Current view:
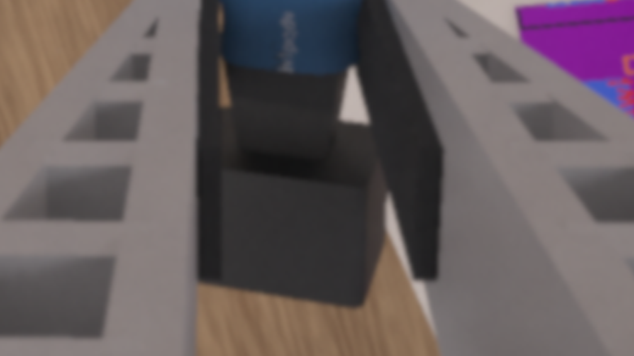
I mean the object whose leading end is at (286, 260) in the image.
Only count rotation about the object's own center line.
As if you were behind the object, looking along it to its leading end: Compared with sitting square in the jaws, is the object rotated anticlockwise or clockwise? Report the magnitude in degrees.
16° clockwise
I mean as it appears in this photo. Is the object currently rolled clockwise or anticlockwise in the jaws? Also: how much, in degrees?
16° clockwise
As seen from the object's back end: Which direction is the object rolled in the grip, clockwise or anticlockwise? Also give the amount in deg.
16° clockwise
